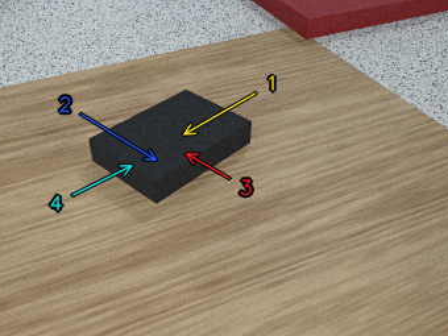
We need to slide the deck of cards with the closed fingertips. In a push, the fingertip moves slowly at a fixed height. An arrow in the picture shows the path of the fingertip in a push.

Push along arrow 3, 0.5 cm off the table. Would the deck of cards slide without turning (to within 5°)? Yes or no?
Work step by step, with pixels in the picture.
The push goes from (229, 178) to (186, 153).
In the picture, it goes mostly left.
The center of mass is at (172, 140). Projected to the push's height, it's at (172, 145).
The push's line passes through the center of mass.
Pushing left, through the center of mass, slides it with almost no turn.
Answer: Yes
